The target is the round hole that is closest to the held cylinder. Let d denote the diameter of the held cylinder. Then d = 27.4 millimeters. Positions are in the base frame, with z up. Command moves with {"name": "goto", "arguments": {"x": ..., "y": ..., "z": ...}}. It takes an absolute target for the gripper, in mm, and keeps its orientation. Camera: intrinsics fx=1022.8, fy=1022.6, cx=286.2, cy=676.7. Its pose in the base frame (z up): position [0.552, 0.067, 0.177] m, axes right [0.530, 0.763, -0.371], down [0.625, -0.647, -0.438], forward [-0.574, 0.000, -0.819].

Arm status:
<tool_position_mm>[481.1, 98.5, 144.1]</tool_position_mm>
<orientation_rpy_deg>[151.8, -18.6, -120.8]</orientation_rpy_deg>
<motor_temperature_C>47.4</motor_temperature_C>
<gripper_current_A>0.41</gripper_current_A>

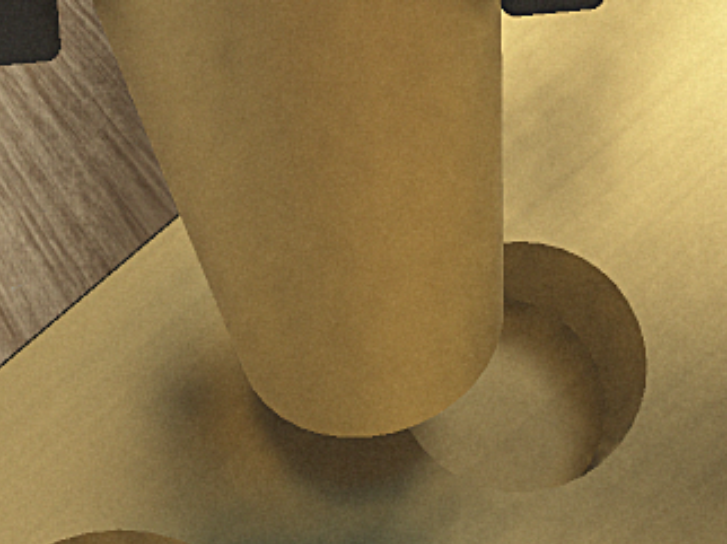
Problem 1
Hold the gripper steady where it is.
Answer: {"name": "goto", "arguments": {"x": 481.1, "y": 98.5, "z": 144.1}}
